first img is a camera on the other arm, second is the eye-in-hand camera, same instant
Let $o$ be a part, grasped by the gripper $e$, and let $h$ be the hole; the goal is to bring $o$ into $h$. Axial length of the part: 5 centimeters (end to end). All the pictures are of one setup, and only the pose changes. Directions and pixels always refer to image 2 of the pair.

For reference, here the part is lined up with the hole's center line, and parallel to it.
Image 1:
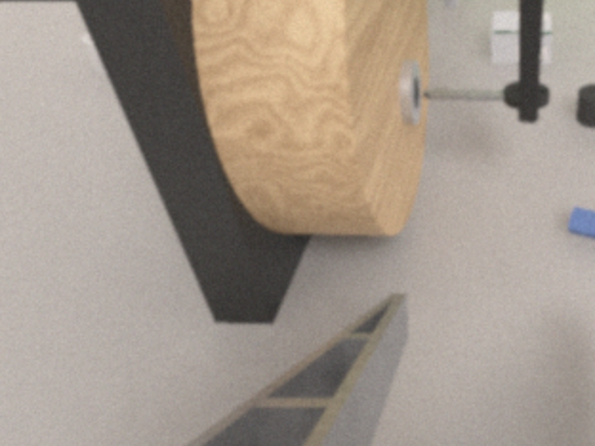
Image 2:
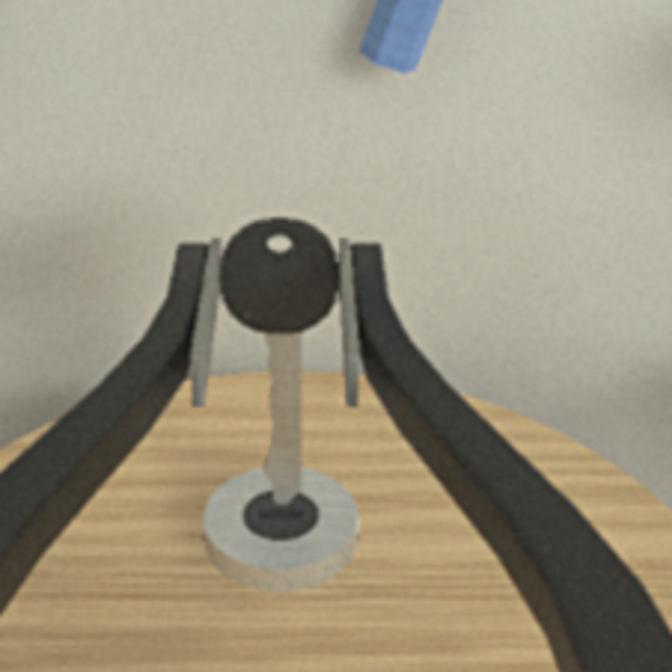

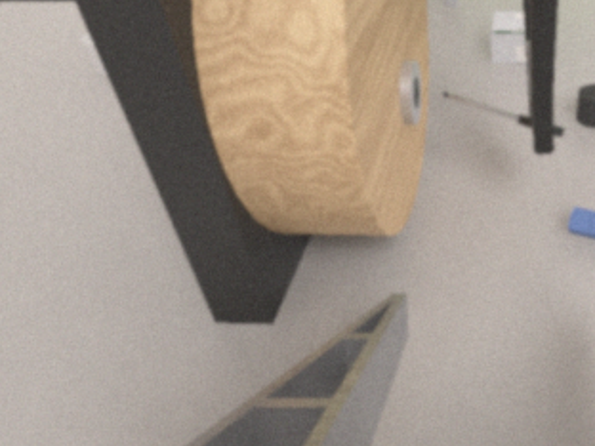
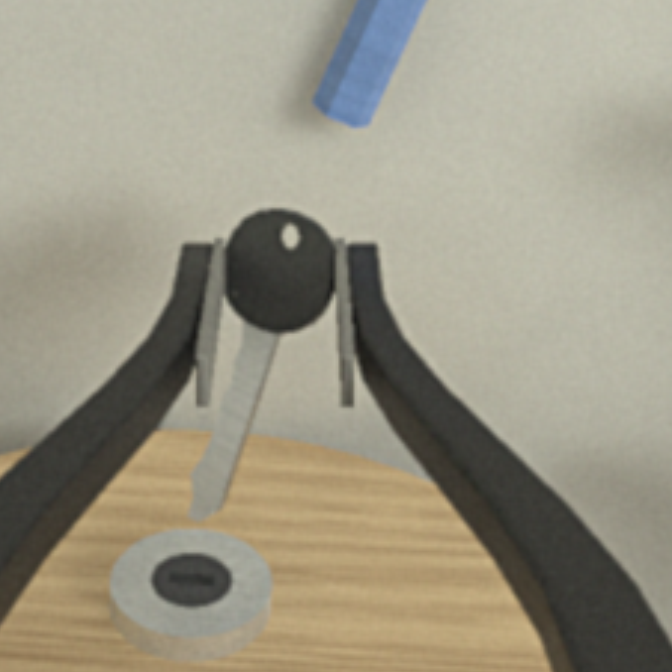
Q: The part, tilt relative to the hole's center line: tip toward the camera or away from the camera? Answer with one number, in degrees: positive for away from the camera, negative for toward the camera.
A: -10.7

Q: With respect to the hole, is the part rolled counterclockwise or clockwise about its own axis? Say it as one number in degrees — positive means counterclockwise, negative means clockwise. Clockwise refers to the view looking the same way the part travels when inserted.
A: -27.3
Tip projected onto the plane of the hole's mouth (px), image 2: [191, 579]

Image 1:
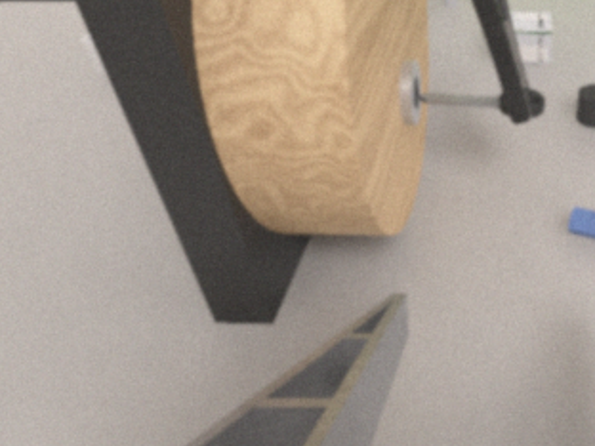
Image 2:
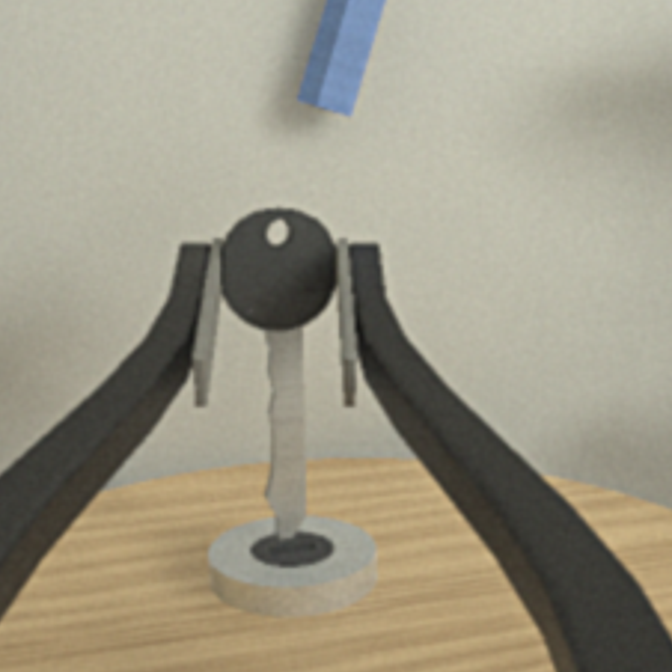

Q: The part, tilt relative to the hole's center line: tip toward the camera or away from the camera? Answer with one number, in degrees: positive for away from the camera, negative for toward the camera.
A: -2.0

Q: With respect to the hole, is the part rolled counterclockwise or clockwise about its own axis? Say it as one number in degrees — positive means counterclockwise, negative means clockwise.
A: 2.6
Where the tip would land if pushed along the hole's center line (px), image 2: [283, 543]

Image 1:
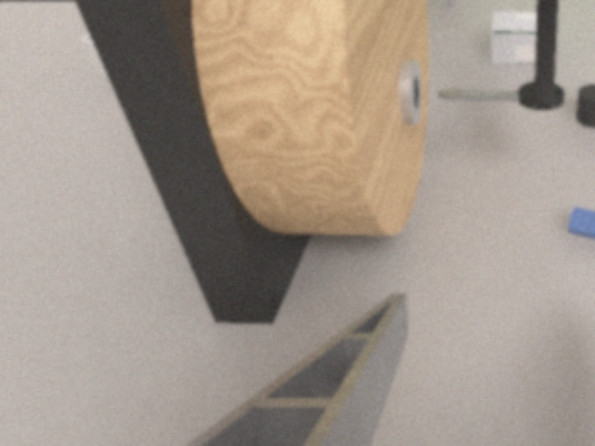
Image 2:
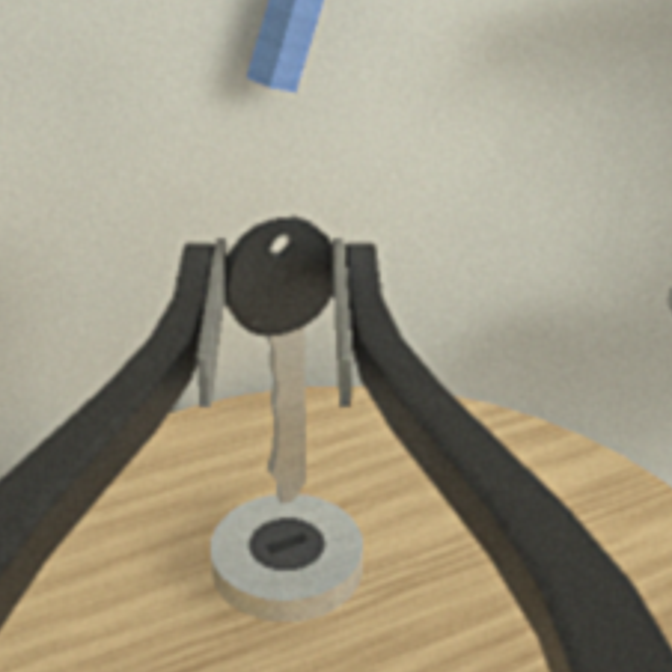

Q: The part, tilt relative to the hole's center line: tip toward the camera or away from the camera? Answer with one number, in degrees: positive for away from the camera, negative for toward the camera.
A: -0.1

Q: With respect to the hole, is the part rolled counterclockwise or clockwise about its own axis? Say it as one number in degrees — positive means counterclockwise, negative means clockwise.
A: 0.0
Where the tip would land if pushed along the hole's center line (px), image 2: [286, 543]

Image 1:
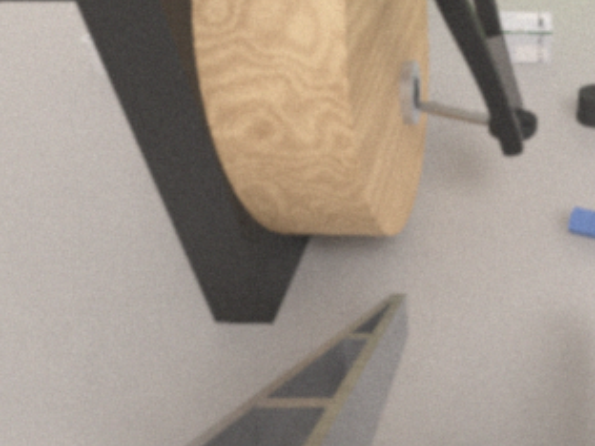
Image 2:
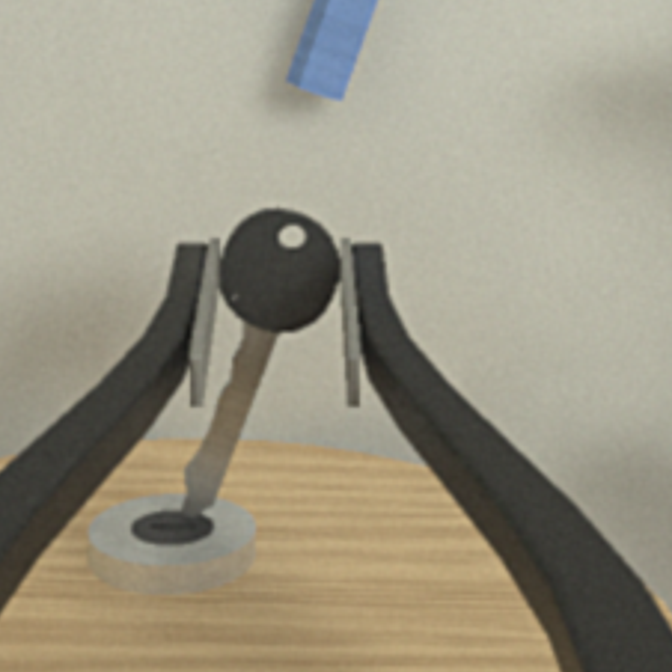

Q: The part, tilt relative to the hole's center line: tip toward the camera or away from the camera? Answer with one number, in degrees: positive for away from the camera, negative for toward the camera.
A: 2.9
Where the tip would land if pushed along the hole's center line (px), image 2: [186, 516]

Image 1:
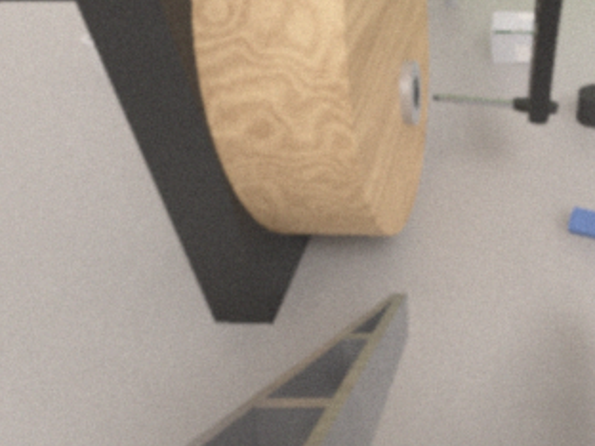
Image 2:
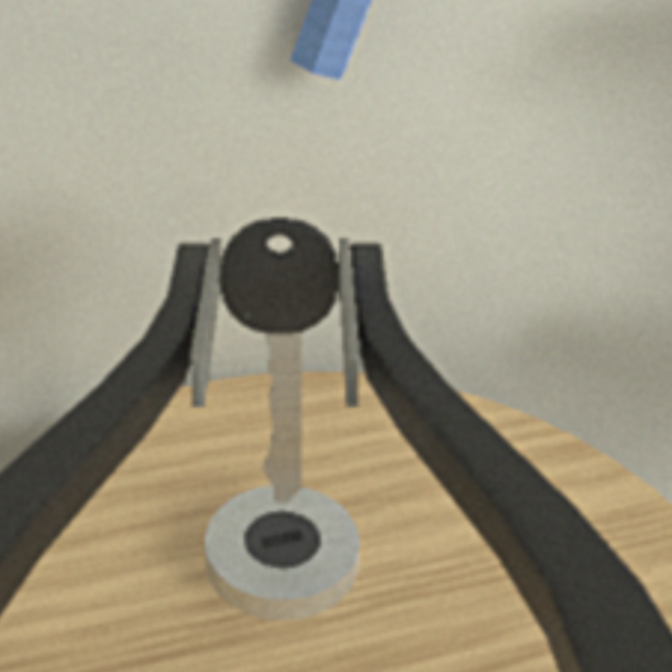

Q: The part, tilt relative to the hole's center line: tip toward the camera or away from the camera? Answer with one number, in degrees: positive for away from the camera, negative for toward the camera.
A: -3.9

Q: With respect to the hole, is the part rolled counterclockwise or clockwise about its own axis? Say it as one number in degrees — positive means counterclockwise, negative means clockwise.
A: -17.5
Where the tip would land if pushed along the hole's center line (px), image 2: [280, 531]
